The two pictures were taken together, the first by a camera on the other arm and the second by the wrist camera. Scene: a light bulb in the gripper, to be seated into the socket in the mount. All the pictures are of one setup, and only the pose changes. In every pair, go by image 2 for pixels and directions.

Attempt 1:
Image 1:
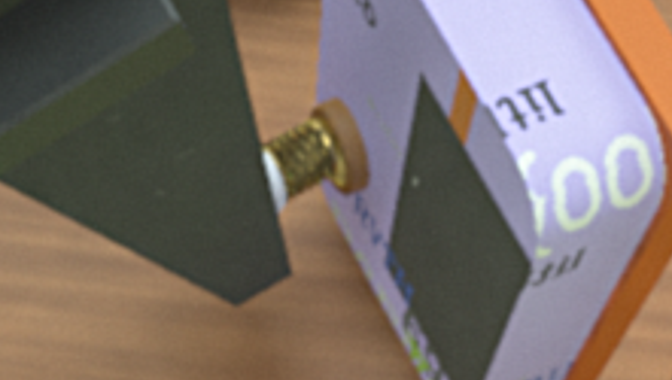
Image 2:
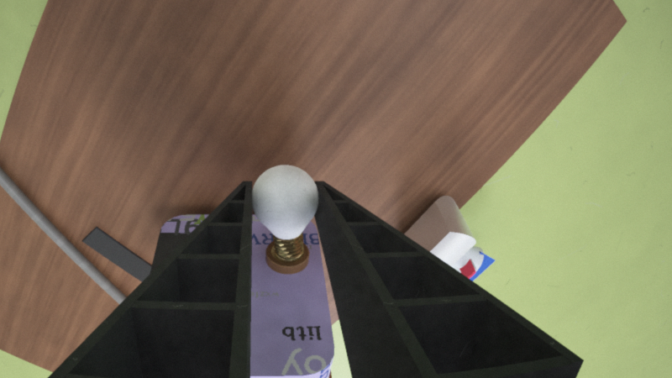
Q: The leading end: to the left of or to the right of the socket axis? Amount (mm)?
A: 1 mm right
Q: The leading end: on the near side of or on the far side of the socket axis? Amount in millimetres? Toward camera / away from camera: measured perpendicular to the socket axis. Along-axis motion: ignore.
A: 1 mm to the near side
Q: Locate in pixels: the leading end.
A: (289, 251)
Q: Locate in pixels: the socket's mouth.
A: (287, 251)
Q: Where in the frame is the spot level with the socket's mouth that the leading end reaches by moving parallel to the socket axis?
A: (289, 253)
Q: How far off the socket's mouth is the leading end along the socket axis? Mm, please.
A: 1 mm

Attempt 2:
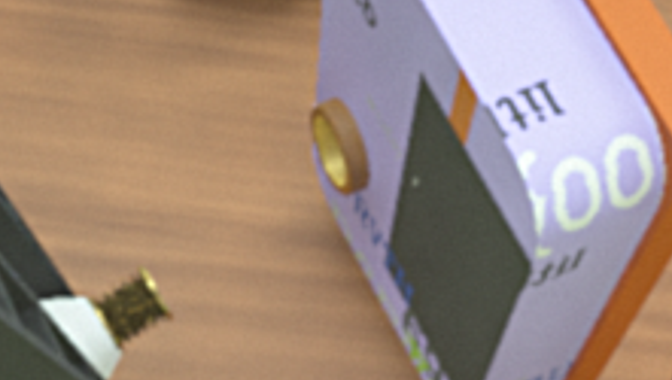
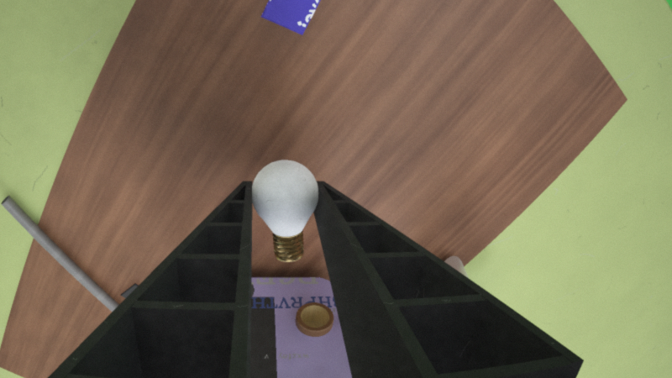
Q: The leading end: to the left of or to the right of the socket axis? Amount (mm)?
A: 14 mm left
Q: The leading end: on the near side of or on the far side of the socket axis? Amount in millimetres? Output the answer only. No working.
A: 5 mm to the near side
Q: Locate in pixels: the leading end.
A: (289, 254)
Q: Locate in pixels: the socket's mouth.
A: (315, 316)
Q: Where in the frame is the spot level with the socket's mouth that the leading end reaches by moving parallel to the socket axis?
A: (284, 320)
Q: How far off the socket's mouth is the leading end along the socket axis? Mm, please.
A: 43 mm

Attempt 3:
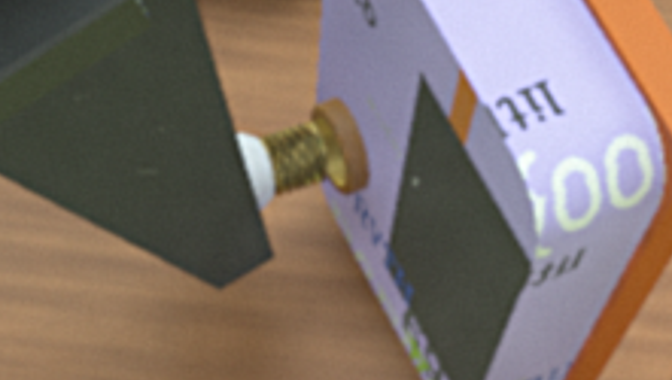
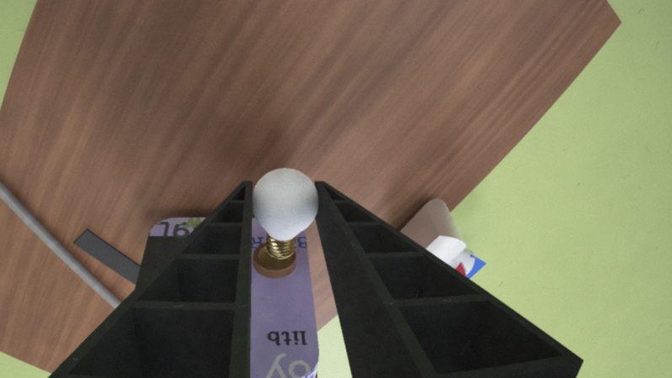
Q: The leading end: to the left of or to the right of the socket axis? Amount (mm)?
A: 2 mm right
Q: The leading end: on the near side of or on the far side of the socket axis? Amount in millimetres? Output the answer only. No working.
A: 2 mm to the far side
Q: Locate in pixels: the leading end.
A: (280, 248)
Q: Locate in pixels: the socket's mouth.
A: (274, 255)
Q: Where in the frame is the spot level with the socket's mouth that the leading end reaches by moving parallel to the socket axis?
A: (279, 251)
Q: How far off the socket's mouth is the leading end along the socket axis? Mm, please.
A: 2 mm

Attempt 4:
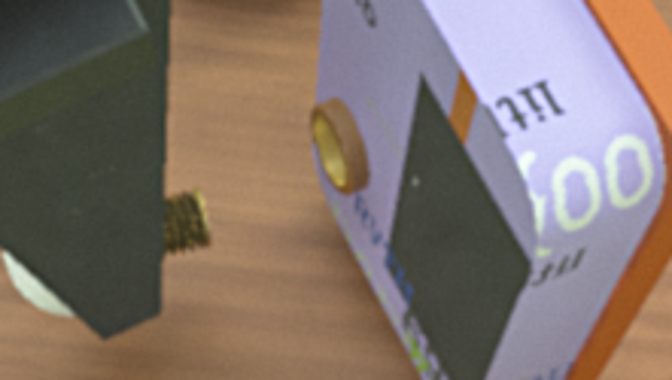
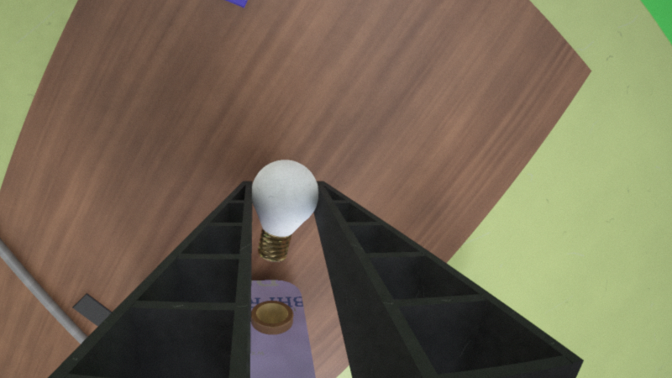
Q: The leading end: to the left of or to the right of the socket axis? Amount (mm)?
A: 1 mm left
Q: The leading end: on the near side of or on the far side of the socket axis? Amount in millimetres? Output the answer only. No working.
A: 4 mm to the far side
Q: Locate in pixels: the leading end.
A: (272, 253)
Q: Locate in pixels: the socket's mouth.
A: (272, 313)
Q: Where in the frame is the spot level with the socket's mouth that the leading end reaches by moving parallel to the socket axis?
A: (271, 306)
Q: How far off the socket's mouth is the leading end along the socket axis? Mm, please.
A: 27 mm

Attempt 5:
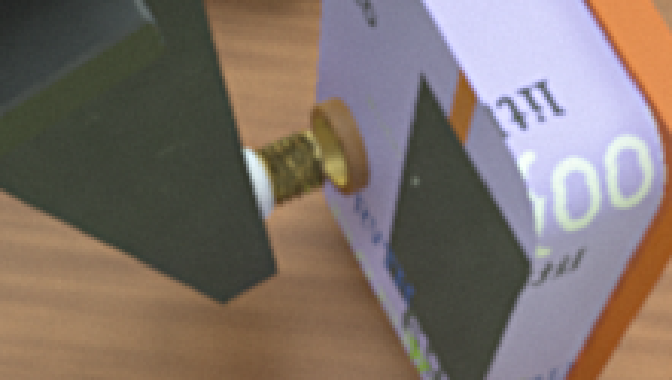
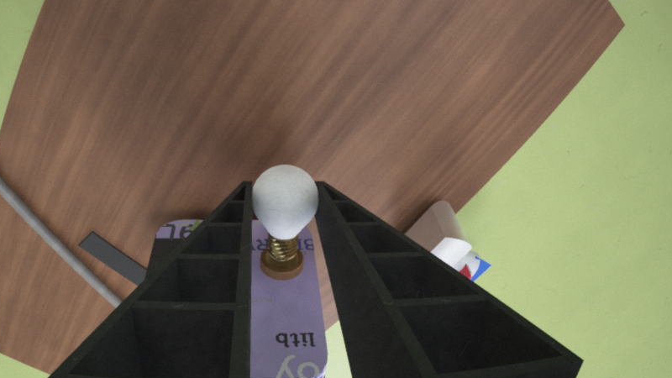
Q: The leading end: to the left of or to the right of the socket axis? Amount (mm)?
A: 0 mm
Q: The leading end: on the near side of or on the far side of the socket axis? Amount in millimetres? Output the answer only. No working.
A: 0 mm
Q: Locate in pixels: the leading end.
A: (282, 251)
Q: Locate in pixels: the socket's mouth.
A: (282, 257)
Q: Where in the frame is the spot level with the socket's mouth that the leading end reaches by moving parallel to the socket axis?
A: (282, 257)
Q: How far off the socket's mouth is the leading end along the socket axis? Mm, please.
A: 3 mm

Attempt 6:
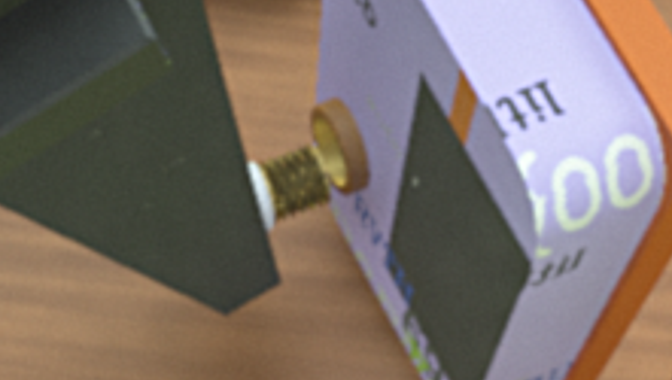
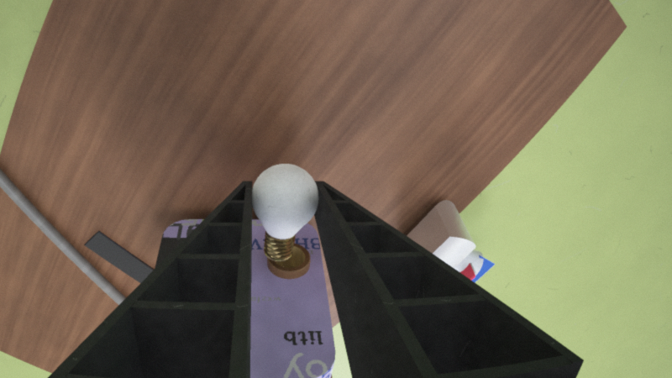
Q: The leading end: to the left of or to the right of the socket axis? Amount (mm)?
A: 5 mm left
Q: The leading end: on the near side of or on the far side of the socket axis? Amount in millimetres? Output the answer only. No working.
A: 2 mm to the near side
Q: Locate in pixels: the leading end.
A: (278, 252)
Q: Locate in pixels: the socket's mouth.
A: (289, 256)
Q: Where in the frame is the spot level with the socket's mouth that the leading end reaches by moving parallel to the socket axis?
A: (277, 260)
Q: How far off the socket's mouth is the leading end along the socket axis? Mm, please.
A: 4 mm
